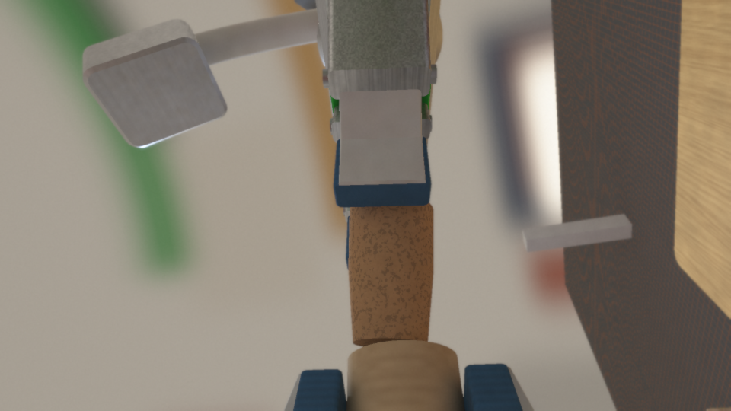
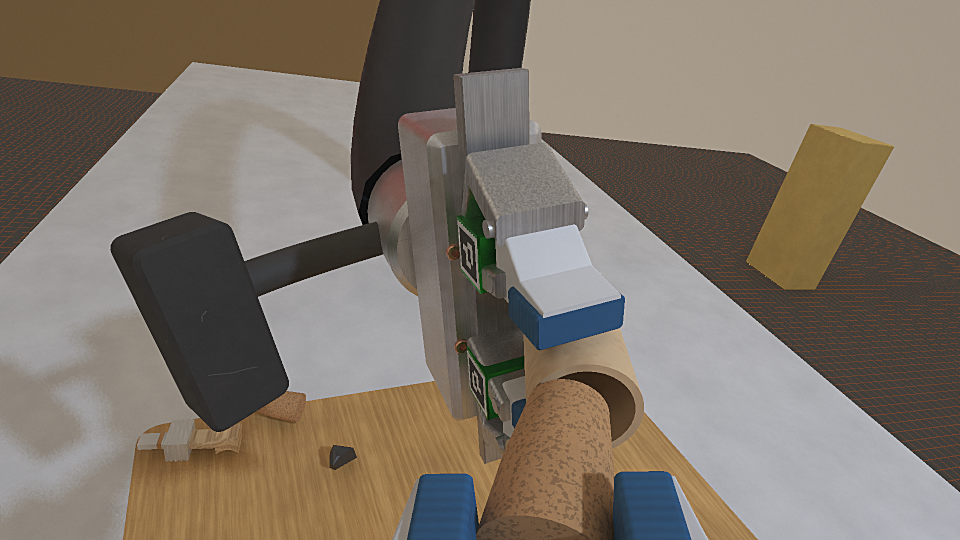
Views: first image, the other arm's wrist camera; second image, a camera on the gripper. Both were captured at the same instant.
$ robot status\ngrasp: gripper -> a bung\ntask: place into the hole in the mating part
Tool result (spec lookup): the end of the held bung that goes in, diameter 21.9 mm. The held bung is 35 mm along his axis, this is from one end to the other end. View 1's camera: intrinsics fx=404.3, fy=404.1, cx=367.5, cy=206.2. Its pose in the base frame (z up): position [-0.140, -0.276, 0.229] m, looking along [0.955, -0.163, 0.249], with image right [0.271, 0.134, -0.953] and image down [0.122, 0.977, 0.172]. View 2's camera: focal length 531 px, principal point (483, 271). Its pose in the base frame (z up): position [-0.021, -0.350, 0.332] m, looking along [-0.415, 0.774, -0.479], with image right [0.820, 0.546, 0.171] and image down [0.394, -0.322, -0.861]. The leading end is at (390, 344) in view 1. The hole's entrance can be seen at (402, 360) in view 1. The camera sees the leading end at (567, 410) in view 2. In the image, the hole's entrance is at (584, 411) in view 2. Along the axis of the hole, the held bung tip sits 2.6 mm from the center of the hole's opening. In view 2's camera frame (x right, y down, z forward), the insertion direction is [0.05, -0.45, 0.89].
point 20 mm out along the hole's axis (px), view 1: (397, 286)
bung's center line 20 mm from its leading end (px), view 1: (390, 263)
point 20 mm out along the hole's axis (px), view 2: (597, 483)
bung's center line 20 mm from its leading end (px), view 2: (554, 486)
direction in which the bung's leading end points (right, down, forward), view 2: [0.26, -0.50, 0.83]
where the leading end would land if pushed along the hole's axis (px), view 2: (566, 402)
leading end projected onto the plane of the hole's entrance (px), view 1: (390, 355)
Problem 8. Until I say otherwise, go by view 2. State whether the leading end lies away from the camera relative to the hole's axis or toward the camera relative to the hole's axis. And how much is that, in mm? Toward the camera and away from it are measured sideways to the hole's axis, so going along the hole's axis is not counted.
toward, 3.2 mm
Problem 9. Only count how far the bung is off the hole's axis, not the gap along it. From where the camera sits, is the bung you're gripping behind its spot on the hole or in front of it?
In front
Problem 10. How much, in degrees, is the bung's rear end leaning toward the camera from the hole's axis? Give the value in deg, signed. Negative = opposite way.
-1
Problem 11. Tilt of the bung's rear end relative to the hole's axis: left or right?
left
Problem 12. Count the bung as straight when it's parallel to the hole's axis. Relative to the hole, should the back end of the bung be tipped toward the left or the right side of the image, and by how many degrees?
Toward the right side, 13 degrees
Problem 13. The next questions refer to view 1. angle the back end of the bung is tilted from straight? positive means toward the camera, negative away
+12°
